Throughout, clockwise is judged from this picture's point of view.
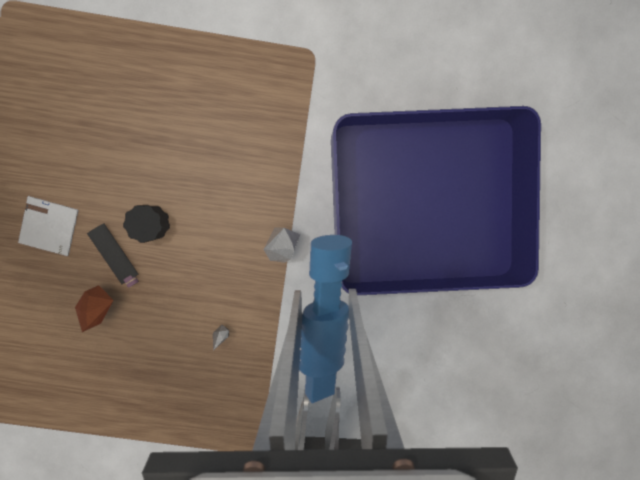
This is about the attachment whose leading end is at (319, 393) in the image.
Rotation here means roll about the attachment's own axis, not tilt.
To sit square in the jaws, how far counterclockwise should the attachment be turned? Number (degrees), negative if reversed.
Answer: -29
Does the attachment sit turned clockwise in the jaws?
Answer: no
